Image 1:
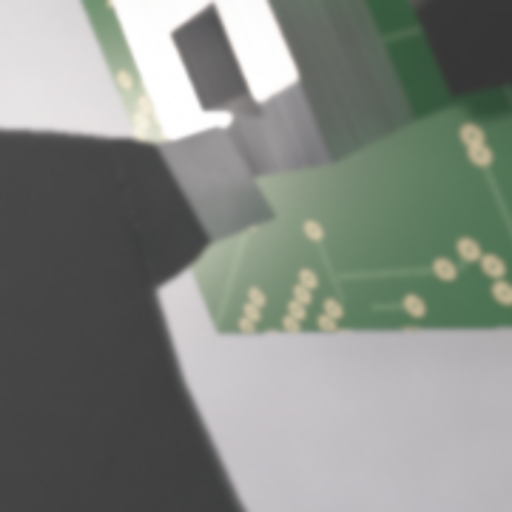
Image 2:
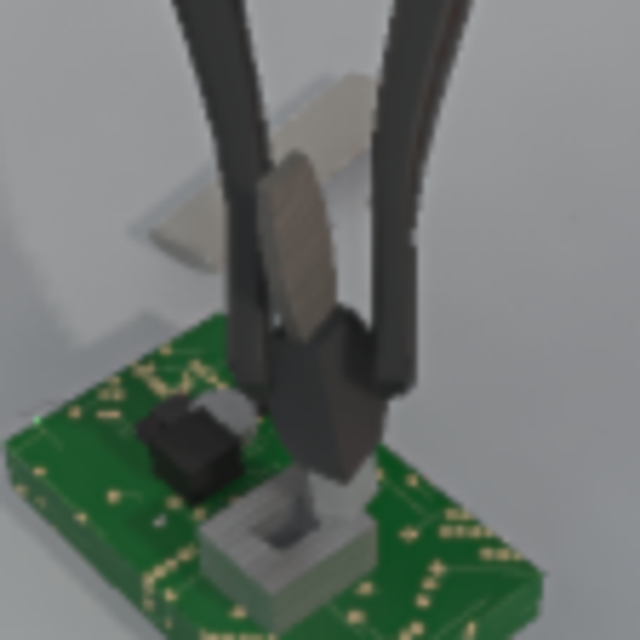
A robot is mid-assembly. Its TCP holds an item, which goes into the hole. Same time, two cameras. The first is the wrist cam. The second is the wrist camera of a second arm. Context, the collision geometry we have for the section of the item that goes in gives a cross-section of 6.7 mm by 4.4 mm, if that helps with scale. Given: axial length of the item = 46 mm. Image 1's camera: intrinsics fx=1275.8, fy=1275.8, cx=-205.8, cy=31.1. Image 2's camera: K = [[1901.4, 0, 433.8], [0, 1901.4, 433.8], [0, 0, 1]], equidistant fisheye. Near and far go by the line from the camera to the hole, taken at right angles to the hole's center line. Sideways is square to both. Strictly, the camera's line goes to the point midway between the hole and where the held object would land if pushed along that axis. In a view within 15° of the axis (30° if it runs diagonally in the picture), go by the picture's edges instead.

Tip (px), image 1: [226, 182]
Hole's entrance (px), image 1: [210, 65]
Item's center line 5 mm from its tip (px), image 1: [173, 202]
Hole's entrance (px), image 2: [287, 525]
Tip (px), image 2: [350, 498]
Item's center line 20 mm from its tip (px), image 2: [322, 367]
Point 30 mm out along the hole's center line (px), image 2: [279, 324]
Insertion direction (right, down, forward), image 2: [-0.03, 0.68, 0.74]
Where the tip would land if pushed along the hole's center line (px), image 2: [350, 501]
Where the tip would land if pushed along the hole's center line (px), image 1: [233, 179]
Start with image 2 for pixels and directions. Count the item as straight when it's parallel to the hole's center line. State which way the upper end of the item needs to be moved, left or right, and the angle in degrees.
Right, 8 degrees
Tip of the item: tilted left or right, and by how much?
Right by 8°
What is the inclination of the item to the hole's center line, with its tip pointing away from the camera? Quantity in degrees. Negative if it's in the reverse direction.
-1
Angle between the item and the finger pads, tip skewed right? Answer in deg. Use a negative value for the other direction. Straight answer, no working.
+5
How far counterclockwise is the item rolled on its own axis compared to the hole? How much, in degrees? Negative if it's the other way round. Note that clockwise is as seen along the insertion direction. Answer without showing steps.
+16
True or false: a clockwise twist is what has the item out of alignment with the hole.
False
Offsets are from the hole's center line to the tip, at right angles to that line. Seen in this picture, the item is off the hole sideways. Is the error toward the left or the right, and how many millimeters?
Toward the right, 7 mm
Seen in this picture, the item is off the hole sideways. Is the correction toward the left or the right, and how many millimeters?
Toward the left, 7 mm
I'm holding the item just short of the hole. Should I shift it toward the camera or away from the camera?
I should shift it toward the camera.
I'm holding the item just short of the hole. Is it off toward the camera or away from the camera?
It's off away from the camera.
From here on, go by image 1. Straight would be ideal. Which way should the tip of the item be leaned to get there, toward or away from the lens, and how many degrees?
Toward the lens, 7°
